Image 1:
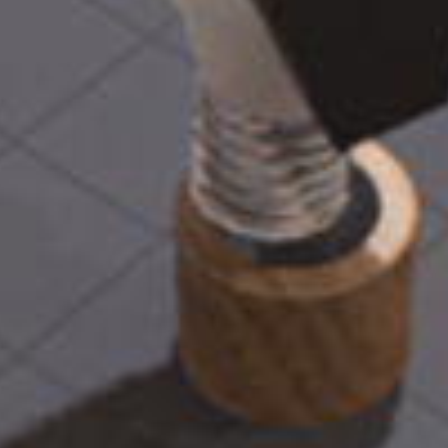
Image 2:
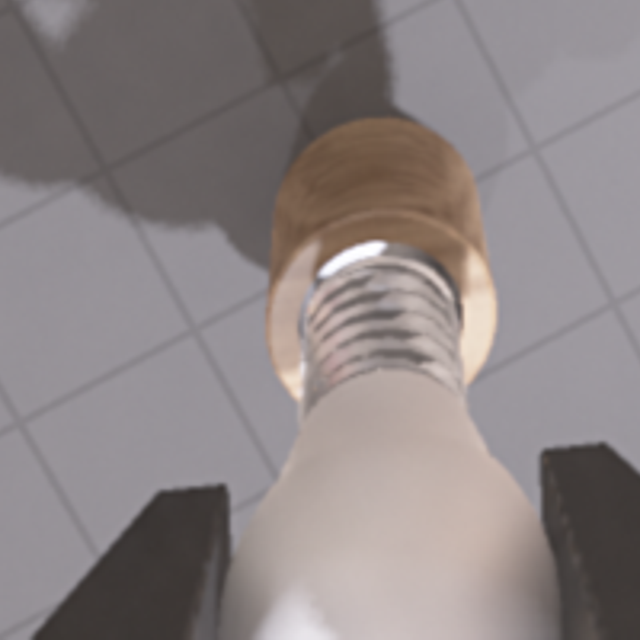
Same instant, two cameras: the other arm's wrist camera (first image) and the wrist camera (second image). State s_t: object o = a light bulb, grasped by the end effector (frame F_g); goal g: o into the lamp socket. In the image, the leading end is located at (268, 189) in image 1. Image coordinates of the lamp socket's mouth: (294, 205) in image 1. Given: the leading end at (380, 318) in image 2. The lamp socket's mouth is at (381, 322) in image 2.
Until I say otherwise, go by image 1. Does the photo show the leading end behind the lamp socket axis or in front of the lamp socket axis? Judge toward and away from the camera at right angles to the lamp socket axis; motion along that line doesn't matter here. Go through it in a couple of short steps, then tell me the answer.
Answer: Image 1: leading end at (268, 189), lamp socket at (294, 205)
Image 2: leading end at (380, 318), lamp socket at (381, 322)
Let g be the gap along the axis, d the offset away from image 1's camera, and s the offset to the right in image 1
s ≈ -2.2 mm
In image 1 it looks 1.3 mm out along the axis: 0.7 g + 0.71 d = 1.3
In image 2 it looks -0.1 mm across the axis (right is positive): 0.91 d - 0.42 s = -0.1
Solving: g = 3.0 mm, d = -1.1 mm
Answer: In front

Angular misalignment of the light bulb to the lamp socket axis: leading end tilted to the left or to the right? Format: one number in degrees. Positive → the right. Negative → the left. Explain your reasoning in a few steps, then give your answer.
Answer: Leading end at (268, 189)
10 mm back along its center line: (279, 101)
If it were straight, that would be at (267, 104)
The difference has a component of 11.3 px to the right
At about 12.09 px/mm, that's 11.3 / 12.09 = 0.9 mm
Its tail end leans asin(0.9 / 10) = 5° that way, so its leading end points to the left
Answer: -5

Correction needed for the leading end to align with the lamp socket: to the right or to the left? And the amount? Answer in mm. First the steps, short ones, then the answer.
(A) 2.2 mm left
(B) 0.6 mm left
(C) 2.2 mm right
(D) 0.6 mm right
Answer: Leading end at (268, 189), lamp socket at (294, 205)
Gap along the axis ≈ 3.1 mm
Pushed straight in, it lands at (268, 215)
Its miss has a component of 25.6 px to the left
Scale that way ≈ 11.61 px/mm
Offset = 25.6 / 11.61 = 2.2 mm
Answer: C
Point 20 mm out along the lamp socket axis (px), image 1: (294, 32)
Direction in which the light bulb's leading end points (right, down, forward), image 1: [-0.09, 0.66, 0.74]
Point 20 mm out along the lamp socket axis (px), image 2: (388, 487)
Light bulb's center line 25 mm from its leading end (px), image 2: (389, 570)
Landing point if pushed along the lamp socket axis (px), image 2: (379, 296)
